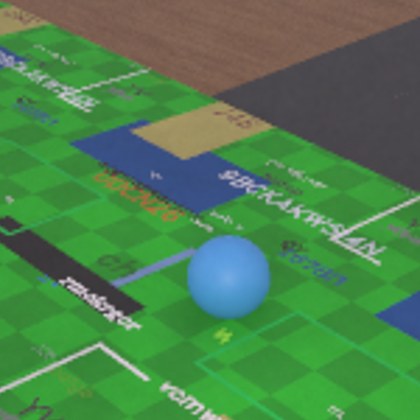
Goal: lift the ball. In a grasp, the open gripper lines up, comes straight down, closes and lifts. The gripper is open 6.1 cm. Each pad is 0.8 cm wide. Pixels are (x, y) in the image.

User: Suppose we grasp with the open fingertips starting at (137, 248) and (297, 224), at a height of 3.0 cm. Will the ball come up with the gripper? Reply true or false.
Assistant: false
